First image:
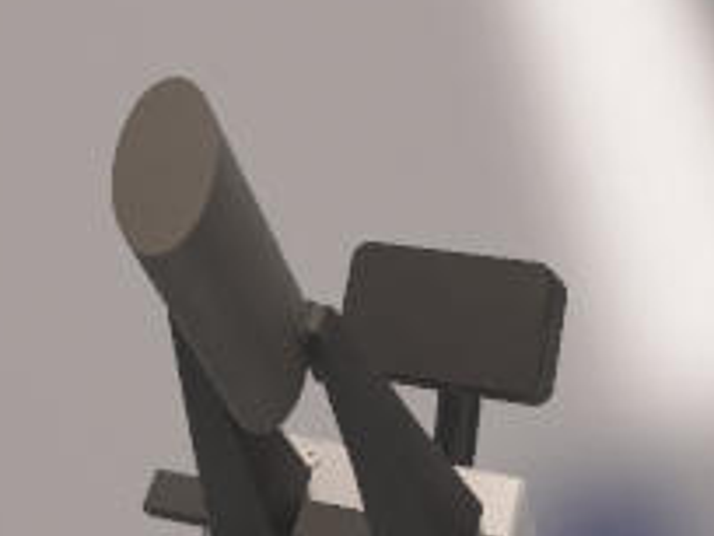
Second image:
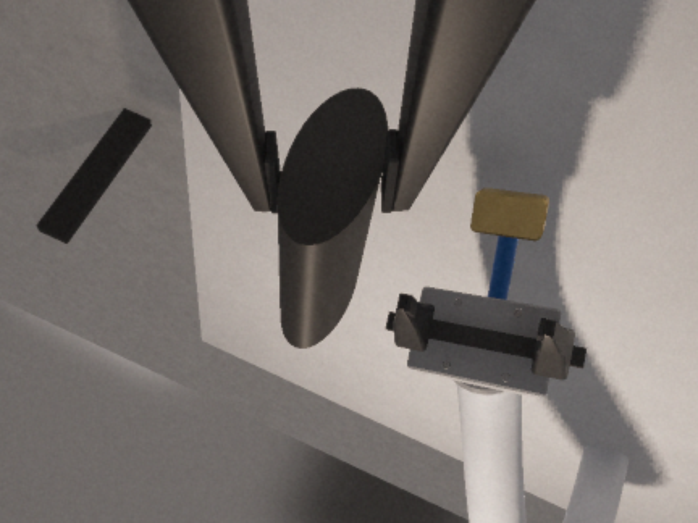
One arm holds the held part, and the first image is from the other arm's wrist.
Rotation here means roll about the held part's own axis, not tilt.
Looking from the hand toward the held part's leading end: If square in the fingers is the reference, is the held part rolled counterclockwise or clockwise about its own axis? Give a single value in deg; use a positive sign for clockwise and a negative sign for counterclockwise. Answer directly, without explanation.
19
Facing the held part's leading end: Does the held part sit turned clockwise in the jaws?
no
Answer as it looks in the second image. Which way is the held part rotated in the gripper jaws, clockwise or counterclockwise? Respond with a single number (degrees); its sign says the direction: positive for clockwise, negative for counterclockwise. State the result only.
19
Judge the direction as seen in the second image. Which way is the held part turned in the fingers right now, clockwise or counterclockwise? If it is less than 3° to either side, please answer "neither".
clockwise
